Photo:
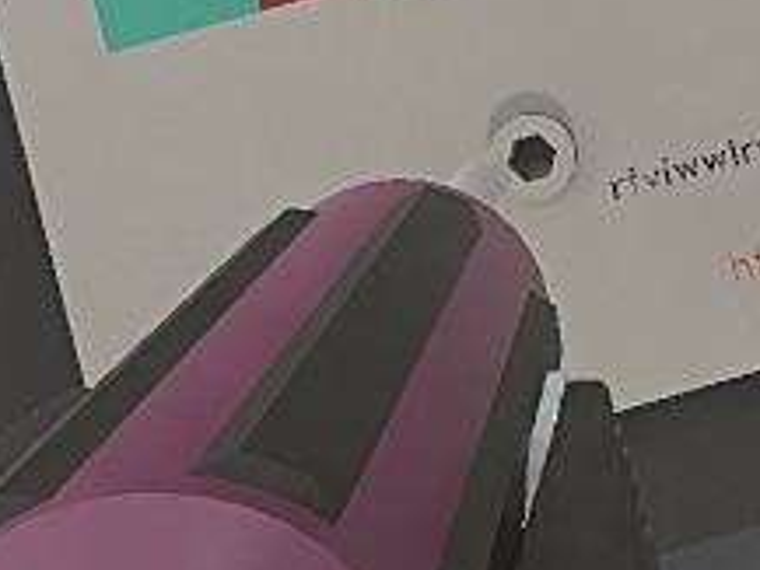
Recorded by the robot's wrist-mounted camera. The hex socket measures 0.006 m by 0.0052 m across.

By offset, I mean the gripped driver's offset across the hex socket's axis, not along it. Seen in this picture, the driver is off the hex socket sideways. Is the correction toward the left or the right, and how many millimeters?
Toward the right, 0.7 mm
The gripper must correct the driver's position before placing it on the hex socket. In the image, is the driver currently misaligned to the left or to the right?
To the left
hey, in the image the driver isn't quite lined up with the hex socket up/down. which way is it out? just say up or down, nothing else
up
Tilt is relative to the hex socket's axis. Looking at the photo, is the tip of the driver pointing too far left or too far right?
It's pointing too far left.
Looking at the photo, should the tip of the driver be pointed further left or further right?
It should be pointed further right.
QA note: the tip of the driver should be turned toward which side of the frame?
Right
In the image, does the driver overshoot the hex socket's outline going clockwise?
Yes.
